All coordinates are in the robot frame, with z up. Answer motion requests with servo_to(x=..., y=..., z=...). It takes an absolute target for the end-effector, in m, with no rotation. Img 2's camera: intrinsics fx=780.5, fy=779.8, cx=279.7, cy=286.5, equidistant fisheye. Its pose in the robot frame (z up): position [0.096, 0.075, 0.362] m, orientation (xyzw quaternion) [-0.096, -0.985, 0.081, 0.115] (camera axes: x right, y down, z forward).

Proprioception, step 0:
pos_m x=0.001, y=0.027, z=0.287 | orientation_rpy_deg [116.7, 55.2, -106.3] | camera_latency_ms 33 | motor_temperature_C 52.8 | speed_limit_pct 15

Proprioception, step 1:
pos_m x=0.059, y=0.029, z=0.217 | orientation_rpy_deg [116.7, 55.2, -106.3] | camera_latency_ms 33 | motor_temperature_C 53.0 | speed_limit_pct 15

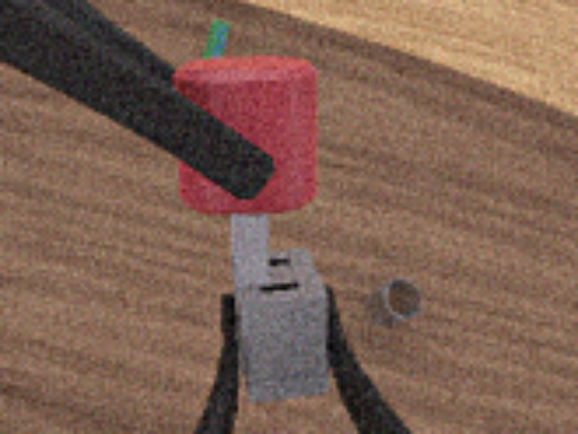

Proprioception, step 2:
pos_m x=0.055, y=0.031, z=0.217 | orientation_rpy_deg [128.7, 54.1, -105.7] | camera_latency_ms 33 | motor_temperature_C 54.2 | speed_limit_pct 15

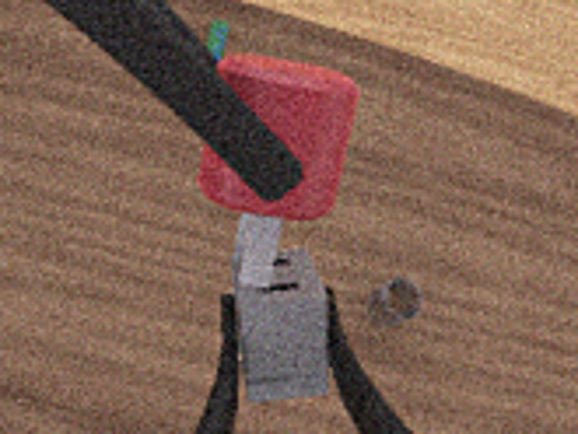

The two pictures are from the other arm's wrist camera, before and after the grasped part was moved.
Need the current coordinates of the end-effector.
x=0.055, y=0.031, z=0.217

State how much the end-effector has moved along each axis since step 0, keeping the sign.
x=0.054, y=0.004, z=-0.070
